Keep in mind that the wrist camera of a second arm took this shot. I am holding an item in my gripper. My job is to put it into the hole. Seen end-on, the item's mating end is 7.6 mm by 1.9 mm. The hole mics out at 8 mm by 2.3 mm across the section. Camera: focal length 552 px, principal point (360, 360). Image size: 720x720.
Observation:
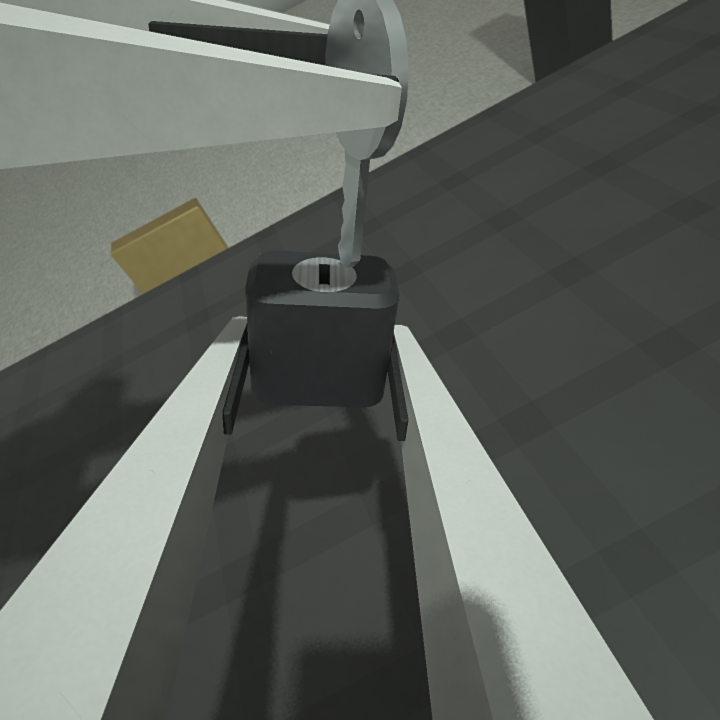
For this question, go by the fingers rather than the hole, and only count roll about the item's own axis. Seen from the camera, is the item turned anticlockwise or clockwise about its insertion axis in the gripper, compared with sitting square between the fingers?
Anticlockwise

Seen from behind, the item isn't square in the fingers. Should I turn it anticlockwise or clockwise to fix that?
clockwise

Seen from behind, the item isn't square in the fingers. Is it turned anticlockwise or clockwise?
anticlockwise

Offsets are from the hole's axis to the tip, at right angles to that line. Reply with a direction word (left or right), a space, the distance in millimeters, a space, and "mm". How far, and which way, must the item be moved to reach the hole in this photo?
left 4.6 mm

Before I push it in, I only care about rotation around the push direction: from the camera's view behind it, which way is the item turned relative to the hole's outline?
Counterclockwise
